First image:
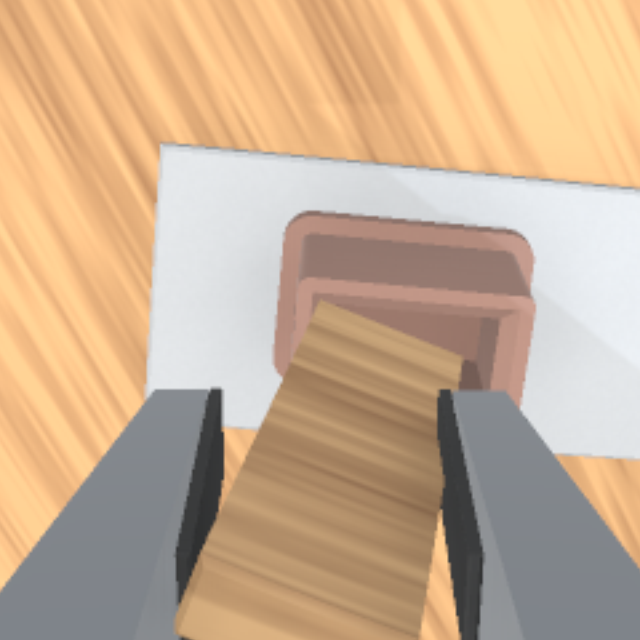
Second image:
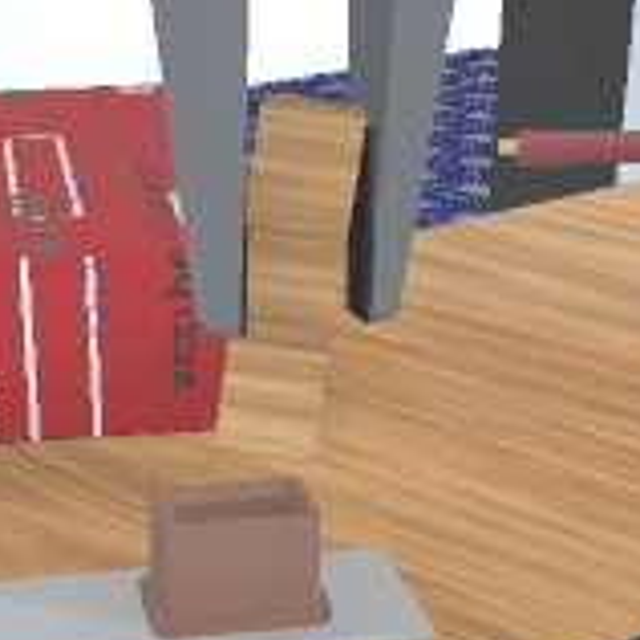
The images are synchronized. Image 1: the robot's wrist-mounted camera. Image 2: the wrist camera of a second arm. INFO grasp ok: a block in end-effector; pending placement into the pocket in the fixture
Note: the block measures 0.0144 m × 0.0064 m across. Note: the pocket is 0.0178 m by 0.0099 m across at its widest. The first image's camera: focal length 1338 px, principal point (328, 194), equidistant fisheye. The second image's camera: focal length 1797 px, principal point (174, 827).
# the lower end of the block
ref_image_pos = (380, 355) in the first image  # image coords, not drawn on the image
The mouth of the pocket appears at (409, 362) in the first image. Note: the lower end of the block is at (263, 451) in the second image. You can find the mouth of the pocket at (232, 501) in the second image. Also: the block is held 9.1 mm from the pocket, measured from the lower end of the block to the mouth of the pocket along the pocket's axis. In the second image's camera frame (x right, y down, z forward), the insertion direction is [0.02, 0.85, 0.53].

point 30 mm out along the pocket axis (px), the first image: (429, 502)

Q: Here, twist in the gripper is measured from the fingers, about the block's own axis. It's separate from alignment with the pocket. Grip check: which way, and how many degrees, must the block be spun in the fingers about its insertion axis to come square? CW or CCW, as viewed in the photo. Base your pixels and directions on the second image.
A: CCW 20°

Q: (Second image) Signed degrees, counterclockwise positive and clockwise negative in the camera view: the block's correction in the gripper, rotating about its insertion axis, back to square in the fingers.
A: 20°
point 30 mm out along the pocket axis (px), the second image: (231, 303)
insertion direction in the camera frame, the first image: [0.00, -0.26, 0.96]
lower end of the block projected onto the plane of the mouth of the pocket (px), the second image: (262, 509)
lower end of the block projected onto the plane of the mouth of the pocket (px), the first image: (377, 321)
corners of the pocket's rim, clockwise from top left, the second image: (170, 494), (283, 485), (296, 508), (180, 518)
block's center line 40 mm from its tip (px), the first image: (313, 571)

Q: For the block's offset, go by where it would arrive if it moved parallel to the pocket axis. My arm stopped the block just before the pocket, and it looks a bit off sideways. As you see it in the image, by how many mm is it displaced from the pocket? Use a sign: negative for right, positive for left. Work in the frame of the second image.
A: -5 mm

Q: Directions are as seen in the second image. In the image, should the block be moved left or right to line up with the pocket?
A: Left

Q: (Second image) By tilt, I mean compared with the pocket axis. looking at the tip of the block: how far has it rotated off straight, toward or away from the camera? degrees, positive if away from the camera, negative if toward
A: -2°
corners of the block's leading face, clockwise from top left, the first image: (324, 305), (455, 357), (434, 405), (305, 353)
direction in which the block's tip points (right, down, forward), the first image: [0.15, -0.25, 0.96]

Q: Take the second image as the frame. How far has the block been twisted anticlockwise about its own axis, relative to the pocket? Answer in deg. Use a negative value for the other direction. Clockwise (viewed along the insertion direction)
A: -15

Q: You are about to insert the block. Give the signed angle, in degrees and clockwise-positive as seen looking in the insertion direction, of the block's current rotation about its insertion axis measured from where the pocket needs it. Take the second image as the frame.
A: +15°

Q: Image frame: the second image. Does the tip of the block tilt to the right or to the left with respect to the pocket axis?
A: left

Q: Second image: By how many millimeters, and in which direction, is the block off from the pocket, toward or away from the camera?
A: 3 mm toward the camera

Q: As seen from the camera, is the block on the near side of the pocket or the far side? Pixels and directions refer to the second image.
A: near
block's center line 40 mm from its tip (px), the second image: (304, 169)
